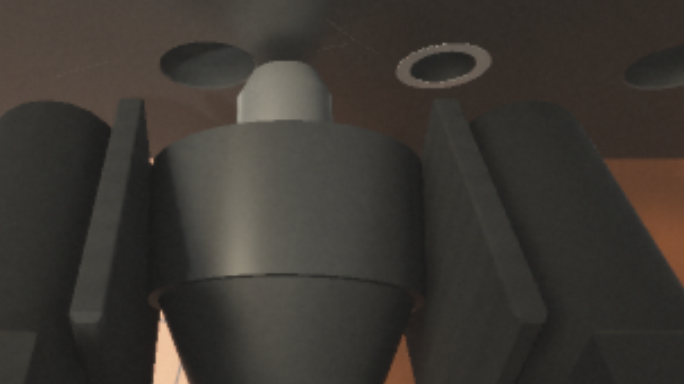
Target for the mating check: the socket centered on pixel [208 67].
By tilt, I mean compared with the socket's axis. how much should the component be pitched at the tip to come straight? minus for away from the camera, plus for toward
+2°
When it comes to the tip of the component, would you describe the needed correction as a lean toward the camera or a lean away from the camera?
Toward
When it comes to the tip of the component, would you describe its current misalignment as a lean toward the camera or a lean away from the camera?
Away
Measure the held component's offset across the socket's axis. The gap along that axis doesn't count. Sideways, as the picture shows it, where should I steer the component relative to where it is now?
Further left
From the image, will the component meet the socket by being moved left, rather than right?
Yes
